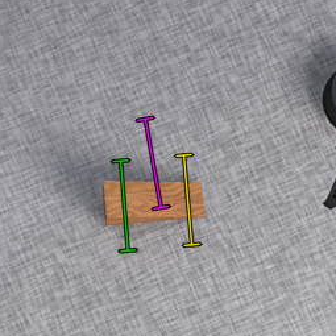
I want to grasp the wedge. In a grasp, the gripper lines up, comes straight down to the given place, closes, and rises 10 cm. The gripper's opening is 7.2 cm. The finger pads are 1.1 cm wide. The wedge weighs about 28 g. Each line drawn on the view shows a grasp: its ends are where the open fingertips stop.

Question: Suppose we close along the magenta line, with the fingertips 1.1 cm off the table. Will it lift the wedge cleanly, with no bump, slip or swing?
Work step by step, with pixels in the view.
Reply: Open fingertips: (145, 119) and (161, 207)
Way in: a finger hits the wedge at (154, 207).
Answer: No.
